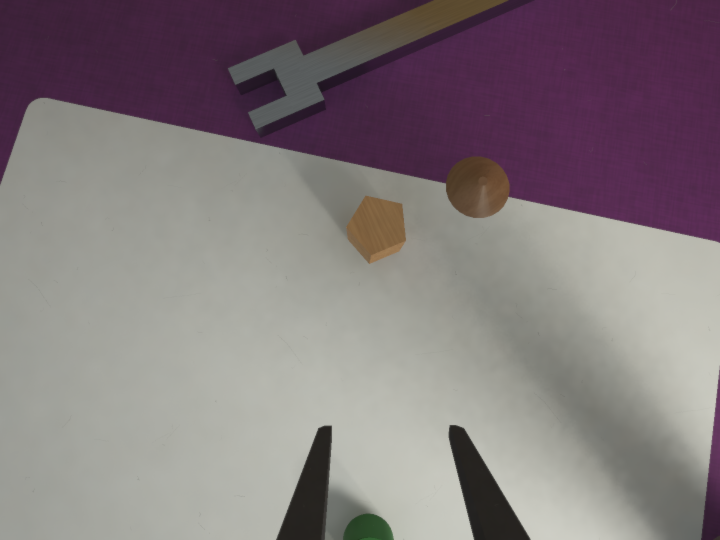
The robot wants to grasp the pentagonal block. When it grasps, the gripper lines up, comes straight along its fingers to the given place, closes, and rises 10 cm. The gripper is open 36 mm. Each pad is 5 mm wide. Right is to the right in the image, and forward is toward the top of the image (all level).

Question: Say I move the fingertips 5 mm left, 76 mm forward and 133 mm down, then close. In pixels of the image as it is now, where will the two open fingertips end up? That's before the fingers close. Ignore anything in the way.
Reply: (339, 254) and (392, 254)

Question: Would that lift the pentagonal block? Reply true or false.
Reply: false

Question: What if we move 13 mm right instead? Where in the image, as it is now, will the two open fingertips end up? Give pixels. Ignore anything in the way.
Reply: (374, 430) and (490, 430)

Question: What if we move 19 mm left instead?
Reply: (270, 430) and (387, 430)

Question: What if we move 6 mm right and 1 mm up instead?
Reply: (351, 431) and (469, 431)

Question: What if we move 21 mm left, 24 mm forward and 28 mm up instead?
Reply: (238, 361) and (386, 361)
